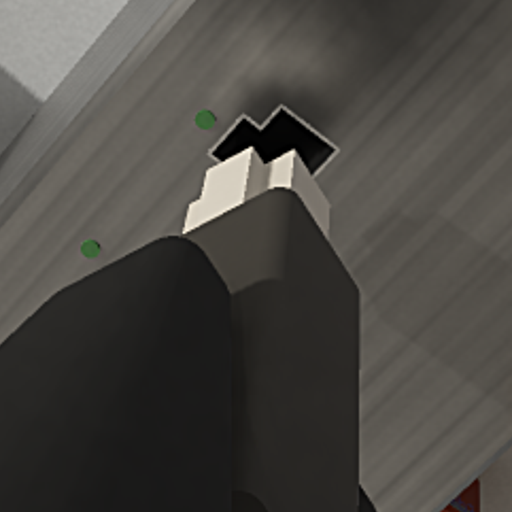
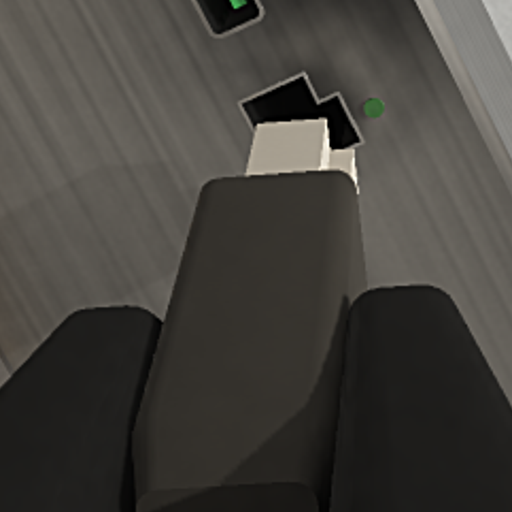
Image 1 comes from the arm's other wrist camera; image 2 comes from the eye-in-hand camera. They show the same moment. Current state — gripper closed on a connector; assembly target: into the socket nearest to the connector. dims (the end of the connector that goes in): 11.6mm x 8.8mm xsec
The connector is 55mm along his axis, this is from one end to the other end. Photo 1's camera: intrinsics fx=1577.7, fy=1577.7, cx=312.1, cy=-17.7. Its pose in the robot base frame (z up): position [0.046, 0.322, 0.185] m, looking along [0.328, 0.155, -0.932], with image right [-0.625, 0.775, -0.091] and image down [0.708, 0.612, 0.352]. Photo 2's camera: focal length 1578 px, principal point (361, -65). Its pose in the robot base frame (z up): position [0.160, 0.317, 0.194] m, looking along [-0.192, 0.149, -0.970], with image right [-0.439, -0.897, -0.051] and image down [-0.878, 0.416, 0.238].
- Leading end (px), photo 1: (259, 203)
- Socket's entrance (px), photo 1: (271, 169)
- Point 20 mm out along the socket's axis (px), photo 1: (245, 273)
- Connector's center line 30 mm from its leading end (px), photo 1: (234, 374)
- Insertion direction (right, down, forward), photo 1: [0.09, -0.35, 0.93]
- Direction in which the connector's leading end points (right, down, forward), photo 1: [0.03, -0.31, 0.95]
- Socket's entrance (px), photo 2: (298, 140)
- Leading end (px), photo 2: (298, 175)
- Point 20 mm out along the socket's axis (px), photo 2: (278, 223)
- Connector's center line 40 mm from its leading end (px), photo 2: (259, 429)
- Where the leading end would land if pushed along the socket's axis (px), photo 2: (306, 142)
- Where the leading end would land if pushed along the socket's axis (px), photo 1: (270, 162)

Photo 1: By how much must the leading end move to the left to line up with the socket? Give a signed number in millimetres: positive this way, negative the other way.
-0.3

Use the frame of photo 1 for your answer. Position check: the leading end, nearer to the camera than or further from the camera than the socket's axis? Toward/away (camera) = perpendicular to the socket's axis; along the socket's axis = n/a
Nearer

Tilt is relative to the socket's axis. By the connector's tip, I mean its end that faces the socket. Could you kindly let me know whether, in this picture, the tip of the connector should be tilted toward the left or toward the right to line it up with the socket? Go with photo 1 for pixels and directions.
The tip should be tilted toward the right.

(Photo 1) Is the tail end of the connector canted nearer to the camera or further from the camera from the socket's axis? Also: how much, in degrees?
Nearer, 3°

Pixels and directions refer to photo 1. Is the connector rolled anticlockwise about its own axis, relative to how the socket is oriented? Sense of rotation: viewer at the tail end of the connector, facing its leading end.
No

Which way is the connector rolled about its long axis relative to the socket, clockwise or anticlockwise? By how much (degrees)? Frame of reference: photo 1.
Clockwise, 21°
